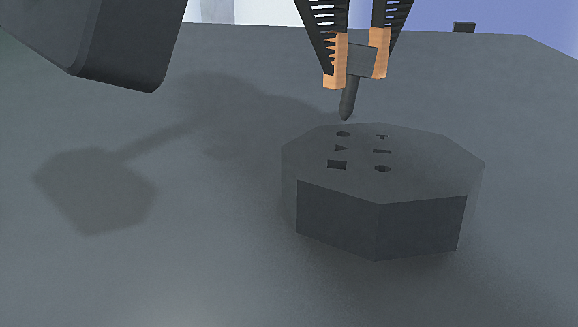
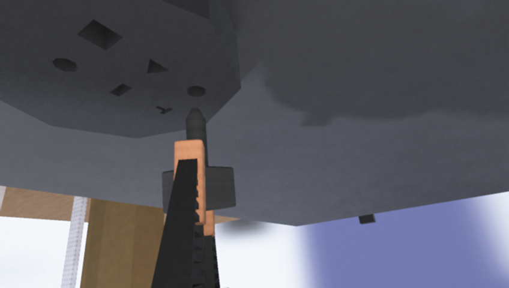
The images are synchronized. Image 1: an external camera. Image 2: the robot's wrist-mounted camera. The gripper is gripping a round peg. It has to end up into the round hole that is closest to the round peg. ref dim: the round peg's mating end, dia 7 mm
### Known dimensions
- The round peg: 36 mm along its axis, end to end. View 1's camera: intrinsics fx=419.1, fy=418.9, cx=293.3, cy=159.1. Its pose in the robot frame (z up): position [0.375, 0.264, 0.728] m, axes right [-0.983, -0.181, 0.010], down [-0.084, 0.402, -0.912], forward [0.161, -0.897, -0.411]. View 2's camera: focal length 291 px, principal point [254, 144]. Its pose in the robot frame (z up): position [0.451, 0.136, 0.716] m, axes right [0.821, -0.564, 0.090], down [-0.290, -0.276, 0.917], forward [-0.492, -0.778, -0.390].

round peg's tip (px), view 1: [343, 120]
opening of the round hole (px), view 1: [343, 134]
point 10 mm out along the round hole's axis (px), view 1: [344, 114]
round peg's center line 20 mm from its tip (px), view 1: [352, 78]
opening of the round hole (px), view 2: [196, 91]
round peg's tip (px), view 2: [194, 108]
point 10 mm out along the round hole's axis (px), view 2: [196, 115]
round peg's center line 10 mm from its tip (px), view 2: [196, 135]
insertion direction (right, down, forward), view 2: [-0.09, -0.92, 0.39]
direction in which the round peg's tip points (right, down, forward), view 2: [-0.09, -0.98, 0.17]
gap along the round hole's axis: 7.5 mm
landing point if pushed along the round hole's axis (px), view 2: [194, 90]
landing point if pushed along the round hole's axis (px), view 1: [342, 134]
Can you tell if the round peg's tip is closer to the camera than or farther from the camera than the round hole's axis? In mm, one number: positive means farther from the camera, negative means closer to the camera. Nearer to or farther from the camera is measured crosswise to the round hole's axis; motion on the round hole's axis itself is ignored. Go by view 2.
-0.7
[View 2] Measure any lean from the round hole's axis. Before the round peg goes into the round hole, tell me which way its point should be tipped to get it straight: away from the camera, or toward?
Away
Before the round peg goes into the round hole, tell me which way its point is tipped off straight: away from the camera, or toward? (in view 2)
Toward
